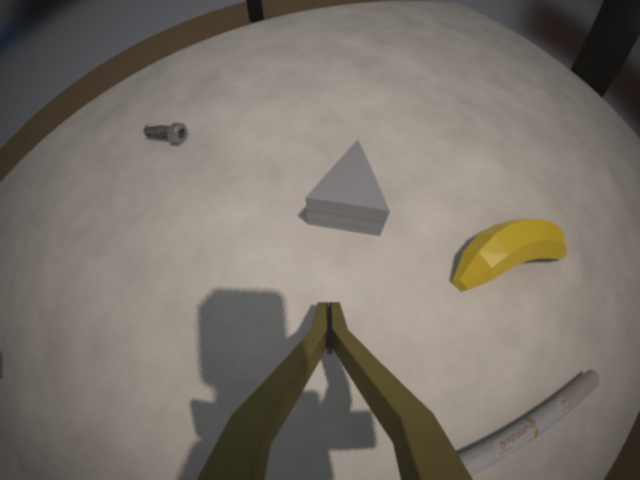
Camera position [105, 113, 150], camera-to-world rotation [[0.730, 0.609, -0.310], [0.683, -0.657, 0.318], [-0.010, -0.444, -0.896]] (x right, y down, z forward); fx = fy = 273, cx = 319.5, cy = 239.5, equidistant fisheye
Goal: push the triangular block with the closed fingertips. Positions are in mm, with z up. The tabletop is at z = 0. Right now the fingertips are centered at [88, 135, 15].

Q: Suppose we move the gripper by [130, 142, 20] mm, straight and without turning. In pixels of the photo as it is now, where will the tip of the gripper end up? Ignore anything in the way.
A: [598, 257]

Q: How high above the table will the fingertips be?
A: 35 mm

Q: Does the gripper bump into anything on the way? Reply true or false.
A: false

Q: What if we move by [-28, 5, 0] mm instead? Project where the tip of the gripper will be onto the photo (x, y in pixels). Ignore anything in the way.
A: [296, 268]

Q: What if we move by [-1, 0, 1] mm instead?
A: [327, 309]

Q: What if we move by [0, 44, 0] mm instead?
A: [382, 251]
